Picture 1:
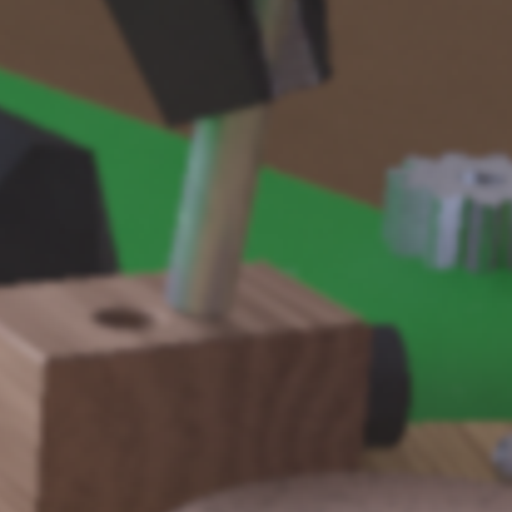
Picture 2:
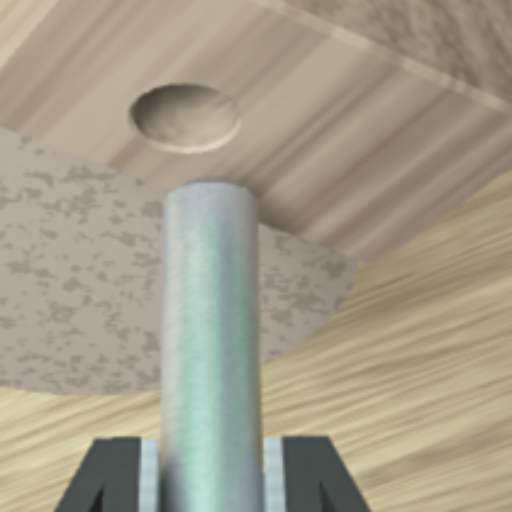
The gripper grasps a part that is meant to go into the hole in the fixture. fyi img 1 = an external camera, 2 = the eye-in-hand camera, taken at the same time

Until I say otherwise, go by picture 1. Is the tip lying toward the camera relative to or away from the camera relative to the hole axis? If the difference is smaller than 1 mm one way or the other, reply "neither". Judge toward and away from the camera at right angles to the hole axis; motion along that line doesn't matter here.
Toward

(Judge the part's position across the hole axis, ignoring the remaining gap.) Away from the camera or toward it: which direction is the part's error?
Toward the camera.
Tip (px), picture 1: [197, 312]
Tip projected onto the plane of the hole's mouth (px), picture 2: [210, 174]
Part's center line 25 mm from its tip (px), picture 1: [233, 123]
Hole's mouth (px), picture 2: [184, 119]
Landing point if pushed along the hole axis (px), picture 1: [196, 327]

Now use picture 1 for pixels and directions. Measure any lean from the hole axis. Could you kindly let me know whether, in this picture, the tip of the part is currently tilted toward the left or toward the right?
The tip is tilted toward the left.

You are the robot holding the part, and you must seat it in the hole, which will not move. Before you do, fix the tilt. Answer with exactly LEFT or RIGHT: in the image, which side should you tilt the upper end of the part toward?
LEFT
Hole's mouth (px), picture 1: [129, 318]

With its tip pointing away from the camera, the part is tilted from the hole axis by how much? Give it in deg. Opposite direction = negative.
2

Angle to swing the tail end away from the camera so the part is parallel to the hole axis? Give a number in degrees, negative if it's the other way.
2
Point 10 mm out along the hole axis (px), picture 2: [182, 212]
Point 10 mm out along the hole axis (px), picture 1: [134, 243]
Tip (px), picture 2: [210, 192]
